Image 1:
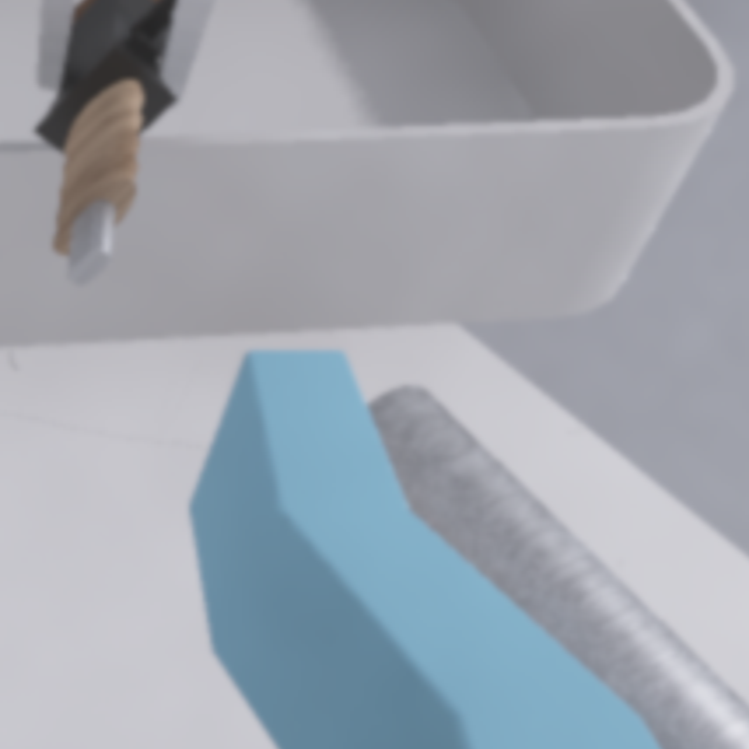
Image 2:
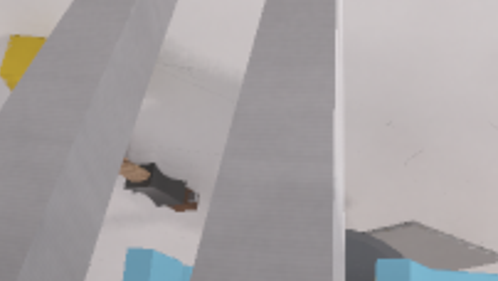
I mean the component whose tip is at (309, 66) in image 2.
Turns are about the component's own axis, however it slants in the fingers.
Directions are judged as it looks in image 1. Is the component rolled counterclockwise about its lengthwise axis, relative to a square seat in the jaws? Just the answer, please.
no
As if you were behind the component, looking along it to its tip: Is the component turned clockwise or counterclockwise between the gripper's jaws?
counterclockwise
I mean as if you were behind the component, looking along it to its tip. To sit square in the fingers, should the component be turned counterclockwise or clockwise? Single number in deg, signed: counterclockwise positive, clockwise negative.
-32
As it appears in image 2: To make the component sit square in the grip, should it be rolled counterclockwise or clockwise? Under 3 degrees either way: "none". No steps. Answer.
clockwise
